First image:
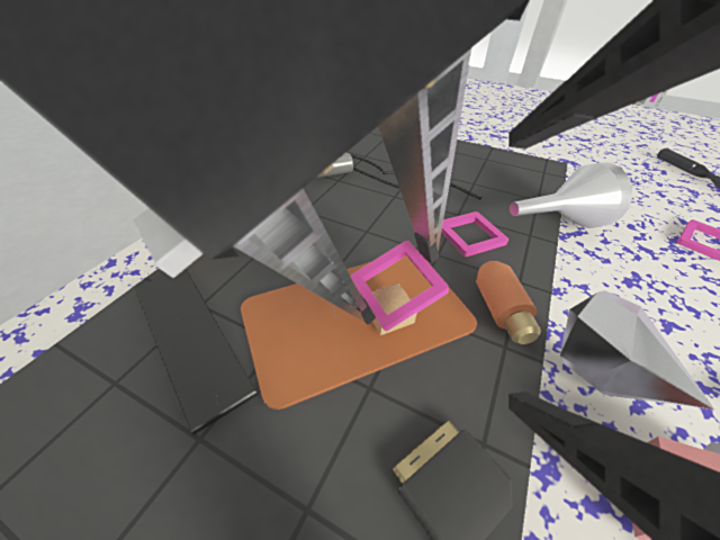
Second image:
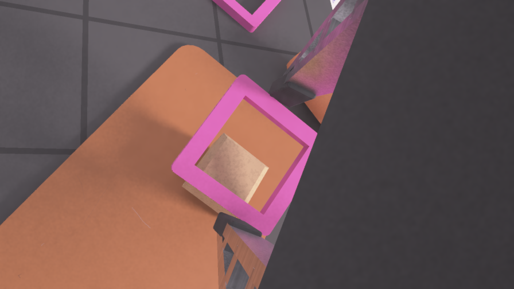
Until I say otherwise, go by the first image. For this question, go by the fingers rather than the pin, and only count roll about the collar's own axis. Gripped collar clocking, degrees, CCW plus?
-13.1°
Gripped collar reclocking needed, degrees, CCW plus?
+13.1°
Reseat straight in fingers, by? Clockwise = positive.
-13.1°
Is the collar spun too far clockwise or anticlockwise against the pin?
anticlockwise
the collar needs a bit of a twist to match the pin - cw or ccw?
cw
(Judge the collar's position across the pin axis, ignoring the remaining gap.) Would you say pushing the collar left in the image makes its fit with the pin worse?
No
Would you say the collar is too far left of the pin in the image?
No
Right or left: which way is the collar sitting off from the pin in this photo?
right
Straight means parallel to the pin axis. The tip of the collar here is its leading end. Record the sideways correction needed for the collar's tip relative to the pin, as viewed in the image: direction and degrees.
Left, 15.8°
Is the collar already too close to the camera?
No
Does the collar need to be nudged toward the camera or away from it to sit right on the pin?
Toward it
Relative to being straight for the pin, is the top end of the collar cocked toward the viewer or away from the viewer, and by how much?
Toward the viewer, 15.4°
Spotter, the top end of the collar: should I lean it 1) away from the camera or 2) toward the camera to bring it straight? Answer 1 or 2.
1
